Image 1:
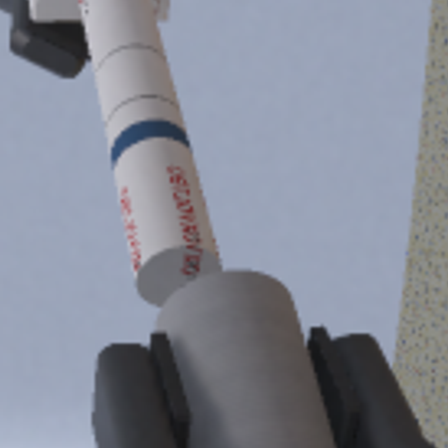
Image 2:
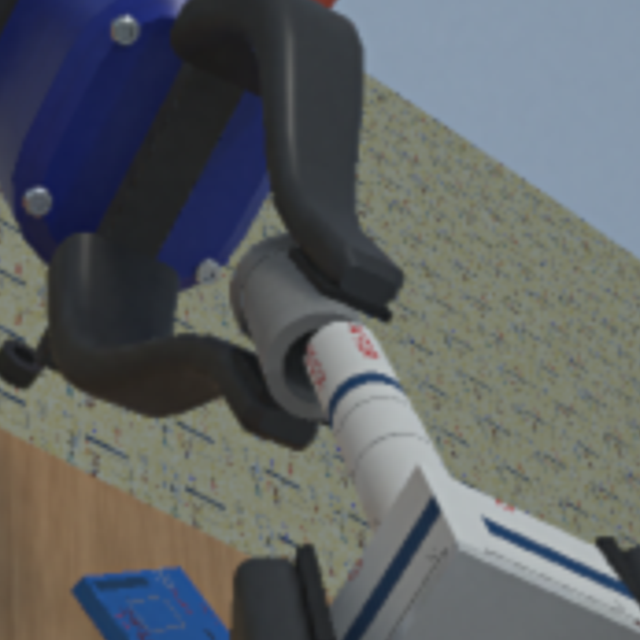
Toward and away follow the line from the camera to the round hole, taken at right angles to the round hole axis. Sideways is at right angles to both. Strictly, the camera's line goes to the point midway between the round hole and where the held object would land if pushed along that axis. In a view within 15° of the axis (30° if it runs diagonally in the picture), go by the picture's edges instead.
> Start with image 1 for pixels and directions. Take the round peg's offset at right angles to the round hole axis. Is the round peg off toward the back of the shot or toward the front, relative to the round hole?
Toward the front
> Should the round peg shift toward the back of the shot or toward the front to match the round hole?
Toward the back
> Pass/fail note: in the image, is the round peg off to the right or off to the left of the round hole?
Off to the left
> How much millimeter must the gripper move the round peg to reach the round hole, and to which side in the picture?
4 mm to the right
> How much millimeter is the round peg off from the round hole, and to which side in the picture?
4 mm to the left
